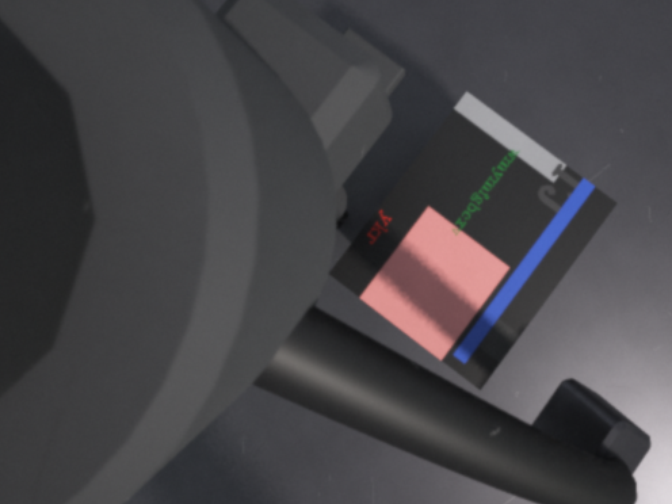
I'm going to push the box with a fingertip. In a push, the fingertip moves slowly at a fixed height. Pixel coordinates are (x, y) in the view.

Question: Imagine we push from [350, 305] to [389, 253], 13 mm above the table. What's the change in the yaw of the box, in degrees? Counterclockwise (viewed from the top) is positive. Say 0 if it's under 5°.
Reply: -13
